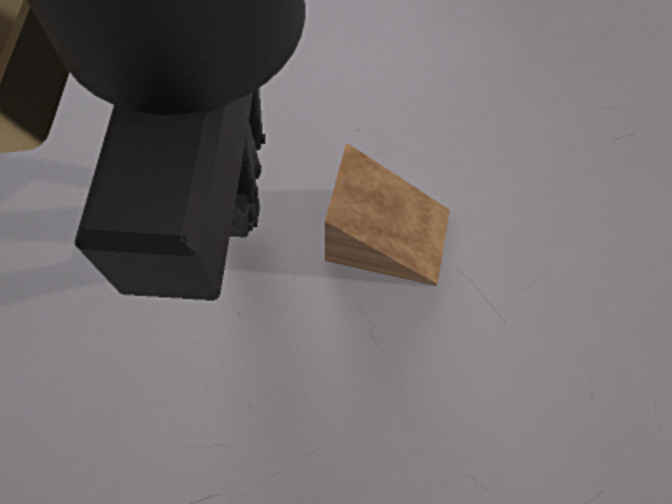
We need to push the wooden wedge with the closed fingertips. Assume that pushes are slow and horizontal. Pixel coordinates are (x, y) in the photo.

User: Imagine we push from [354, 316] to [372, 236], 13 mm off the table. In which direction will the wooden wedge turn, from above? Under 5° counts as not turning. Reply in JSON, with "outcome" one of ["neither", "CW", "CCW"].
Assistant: {"outcome": "neither"}
